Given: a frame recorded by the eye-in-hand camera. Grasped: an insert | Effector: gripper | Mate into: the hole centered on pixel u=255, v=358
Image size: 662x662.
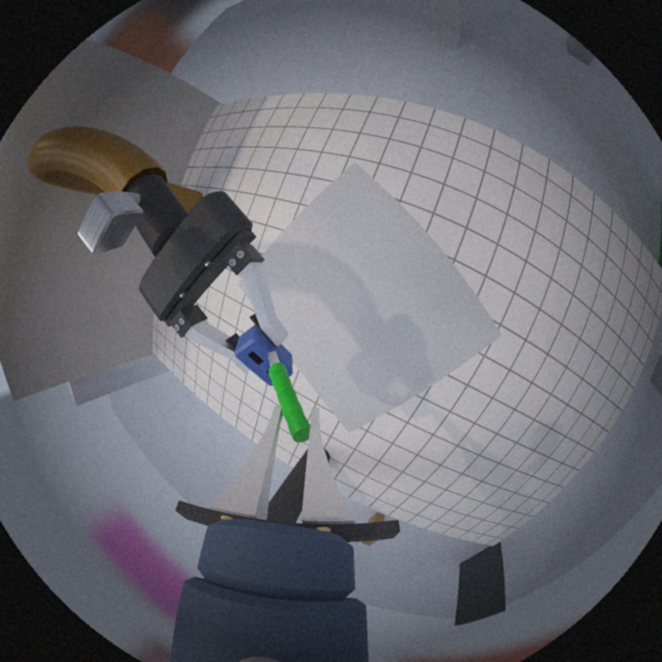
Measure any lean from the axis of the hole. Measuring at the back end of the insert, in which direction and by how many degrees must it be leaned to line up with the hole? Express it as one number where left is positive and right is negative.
+16°
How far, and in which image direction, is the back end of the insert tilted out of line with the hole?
16° to the right
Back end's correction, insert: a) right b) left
b
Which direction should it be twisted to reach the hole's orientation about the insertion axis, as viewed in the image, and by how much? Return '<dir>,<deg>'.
counterclockwise,34
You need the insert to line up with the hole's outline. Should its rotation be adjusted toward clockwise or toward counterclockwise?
It should be adjusted toward counterclockwise.
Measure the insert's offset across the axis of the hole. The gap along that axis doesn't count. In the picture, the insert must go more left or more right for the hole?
More left
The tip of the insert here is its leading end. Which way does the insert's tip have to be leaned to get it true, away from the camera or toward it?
Away
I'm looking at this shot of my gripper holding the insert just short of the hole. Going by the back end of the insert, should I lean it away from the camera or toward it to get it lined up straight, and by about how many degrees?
Toward the camera, 2°
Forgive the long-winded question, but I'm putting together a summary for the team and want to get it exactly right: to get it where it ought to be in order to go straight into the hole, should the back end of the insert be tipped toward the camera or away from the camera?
Toward
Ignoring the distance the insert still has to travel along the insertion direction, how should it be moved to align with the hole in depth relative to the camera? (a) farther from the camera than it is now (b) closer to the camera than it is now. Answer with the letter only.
a
